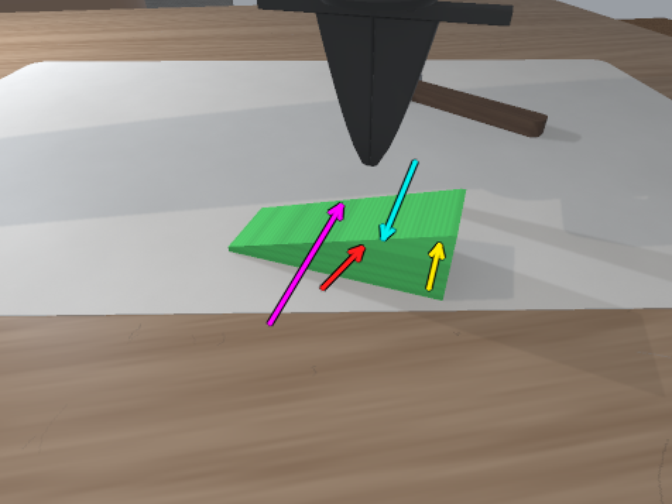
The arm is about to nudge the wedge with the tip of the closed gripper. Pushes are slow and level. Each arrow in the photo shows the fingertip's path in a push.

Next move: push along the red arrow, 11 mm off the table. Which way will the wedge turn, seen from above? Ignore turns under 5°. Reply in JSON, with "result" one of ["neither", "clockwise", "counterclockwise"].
{"result": "neither"}
